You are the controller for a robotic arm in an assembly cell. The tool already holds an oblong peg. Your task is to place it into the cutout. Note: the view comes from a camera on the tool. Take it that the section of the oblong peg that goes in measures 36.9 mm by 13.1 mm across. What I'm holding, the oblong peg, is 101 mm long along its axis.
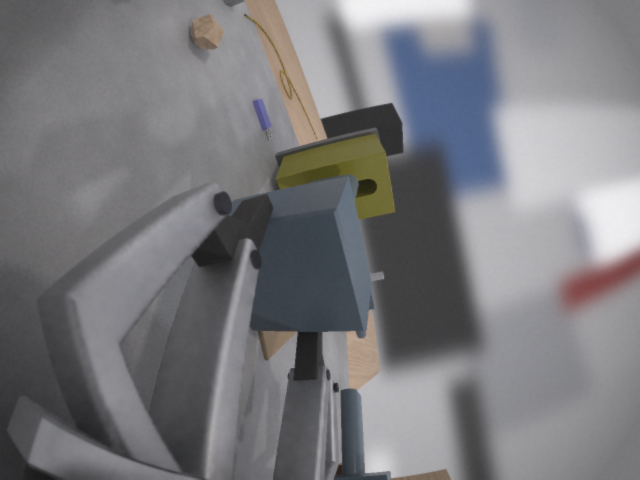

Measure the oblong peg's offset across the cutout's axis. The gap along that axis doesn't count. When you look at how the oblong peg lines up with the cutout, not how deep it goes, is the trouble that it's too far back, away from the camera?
No
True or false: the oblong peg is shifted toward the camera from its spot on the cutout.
True
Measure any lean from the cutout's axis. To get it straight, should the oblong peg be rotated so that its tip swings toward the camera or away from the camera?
Toward the camera
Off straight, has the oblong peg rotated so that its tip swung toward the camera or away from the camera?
Away from the camera
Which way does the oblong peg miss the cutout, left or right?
left
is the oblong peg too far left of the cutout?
yes
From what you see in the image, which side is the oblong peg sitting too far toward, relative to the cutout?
The left
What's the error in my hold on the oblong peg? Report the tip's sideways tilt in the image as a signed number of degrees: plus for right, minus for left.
10°
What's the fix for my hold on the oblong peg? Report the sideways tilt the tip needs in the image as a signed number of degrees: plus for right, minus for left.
-10°
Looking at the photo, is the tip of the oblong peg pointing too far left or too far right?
It's pointing too far right.
